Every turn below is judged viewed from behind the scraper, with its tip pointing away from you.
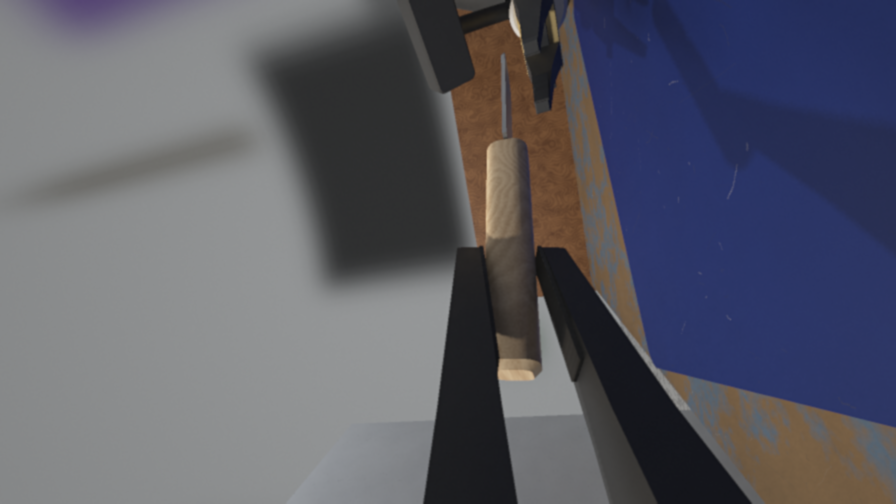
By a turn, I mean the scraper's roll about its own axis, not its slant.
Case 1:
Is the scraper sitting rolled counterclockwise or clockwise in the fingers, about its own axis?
counterclockwise
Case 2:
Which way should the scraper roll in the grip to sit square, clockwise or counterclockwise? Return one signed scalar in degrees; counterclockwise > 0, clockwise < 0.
-16
